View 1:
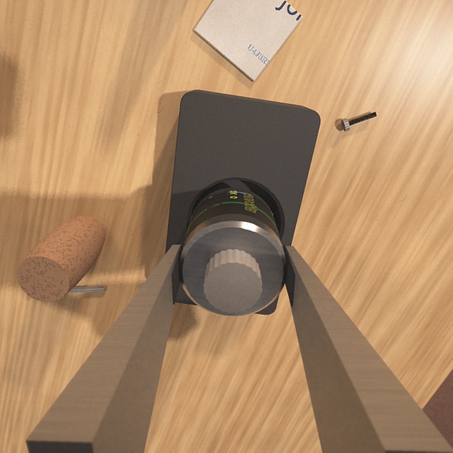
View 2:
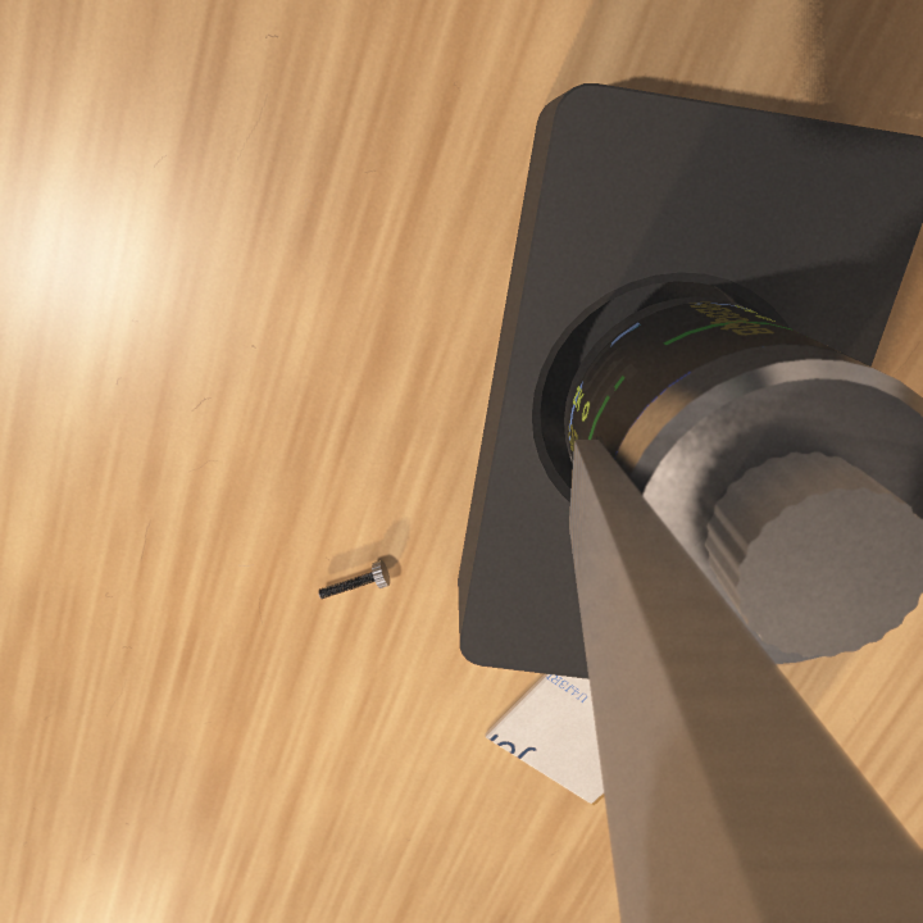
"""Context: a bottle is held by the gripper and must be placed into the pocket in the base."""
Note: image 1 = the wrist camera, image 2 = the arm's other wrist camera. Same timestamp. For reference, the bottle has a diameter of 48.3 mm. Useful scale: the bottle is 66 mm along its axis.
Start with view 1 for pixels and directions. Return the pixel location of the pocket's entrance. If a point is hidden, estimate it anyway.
[235, 225]

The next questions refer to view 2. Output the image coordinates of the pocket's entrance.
[668, 411]

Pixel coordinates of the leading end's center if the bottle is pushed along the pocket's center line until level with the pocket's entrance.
[677, 410]

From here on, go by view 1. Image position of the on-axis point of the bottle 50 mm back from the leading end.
[232, 269]

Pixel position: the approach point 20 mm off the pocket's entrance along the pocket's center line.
[235, 239]

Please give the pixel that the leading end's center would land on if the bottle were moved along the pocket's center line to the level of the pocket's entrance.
[232, 225]

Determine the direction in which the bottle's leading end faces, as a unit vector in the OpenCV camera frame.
[0.03, -0.37, 0.93]

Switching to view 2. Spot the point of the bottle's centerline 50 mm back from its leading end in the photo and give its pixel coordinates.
[781, 520]

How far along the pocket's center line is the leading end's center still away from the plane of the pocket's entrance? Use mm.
2.1 mm

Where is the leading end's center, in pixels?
[679, 413]

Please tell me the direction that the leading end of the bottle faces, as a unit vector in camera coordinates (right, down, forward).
[0.00, -0.36, 0.93]

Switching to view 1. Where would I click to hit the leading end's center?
[232, 227]
